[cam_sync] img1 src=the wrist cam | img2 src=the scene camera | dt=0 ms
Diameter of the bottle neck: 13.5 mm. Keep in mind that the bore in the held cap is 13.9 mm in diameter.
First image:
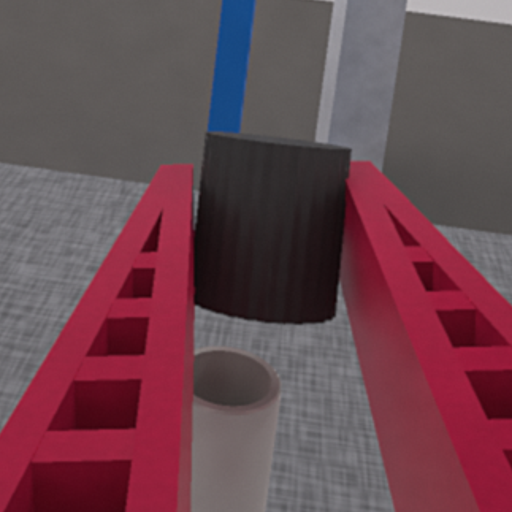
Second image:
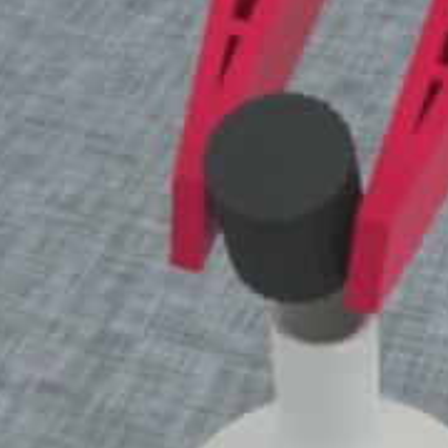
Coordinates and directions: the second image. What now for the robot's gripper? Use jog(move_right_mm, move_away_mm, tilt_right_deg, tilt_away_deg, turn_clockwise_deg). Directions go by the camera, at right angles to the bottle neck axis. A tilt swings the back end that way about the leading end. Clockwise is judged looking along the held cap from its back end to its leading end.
jog(2.5, -1.9, 6, 17, 0)
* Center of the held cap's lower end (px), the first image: (261,305)
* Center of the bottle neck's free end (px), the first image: (226,377)
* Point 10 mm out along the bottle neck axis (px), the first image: (235,300)
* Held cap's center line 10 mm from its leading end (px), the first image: (270,217)
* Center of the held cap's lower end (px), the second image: (299,242)
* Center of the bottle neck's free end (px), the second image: (323,312)
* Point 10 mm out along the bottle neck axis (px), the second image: (320,253)
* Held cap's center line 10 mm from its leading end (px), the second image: (288,198)
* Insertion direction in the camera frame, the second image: [0.07, 0.67, 0.74]
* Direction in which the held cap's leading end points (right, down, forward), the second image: [0.17, 0.43, 0.89]
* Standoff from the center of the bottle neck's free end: 10.3 mm
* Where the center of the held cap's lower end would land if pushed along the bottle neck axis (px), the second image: (302,303)
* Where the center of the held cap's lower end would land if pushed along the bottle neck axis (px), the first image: (250,384)
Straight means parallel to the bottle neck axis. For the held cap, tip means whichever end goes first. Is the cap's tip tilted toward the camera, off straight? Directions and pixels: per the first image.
Yes.
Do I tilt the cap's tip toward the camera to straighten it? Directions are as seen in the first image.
No.
